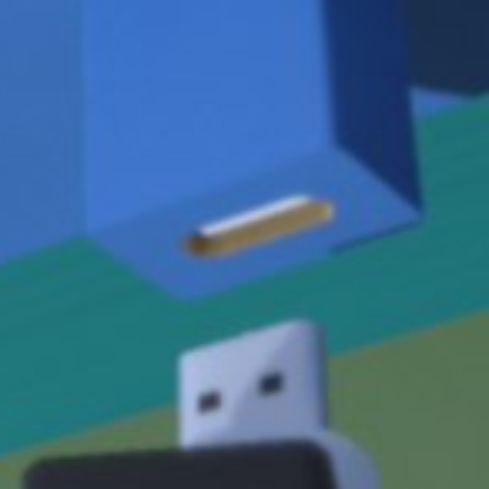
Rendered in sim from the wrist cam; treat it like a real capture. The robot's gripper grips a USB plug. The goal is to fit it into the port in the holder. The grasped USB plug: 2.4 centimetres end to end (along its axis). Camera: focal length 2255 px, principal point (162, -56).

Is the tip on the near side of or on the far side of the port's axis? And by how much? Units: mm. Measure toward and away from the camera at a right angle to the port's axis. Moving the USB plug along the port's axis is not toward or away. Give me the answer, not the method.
near side, 1.3 mm
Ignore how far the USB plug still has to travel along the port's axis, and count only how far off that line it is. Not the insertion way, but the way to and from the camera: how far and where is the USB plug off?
1.3 mm too close to the camera
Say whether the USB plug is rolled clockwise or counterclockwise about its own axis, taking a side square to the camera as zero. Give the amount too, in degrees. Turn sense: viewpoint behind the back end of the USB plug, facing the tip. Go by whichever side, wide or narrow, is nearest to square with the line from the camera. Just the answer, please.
counterclockwise, 30°
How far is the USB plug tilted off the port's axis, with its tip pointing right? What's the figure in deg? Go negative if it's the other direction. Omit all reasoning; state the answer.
1
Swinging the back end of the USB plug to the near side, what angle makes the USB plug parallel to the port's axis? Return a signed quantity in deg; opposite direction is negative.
-2
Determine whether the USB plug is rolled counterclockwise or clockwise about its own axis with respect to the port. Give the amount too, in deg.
clockwise, 1°
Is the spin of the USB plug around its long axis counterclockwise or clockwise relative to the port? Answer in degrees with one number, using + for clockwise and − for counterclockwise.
1
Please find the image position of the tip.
(250, 342)
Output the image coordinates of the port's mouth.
(255, 228)
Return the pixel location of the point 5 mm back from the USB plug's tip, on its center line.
(254, 433)
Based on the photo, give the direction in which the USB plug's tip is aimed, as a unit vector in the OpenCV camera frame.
[-0.01, -0.79, 0.61]
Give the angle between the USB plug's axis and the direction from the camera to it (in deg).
63°
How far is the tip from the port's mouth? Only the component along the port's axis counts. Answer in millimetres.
7.3 mm
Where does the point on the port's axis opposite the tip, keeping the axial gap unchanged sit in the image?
(263, 353)
